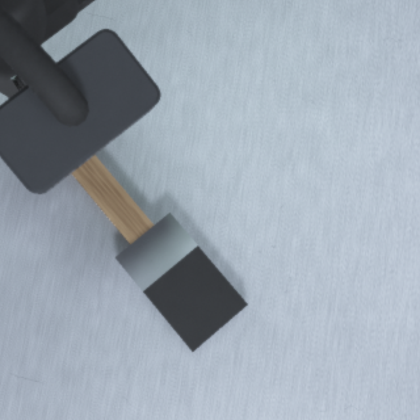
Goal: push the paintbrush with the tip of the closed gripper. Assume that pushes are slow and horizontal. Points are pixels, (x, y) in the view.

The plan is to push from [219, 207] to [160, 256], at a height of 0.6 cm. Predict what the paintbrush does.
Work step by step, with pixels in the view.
In the view, it goes mostly left.
The center of mass is at [146, 240].
The push's line passes below the center of mass.
Pushing left, below the center of mass, turns it clockwise.
Answer: It slides, and turns clockwise by about 15° (seen from above).
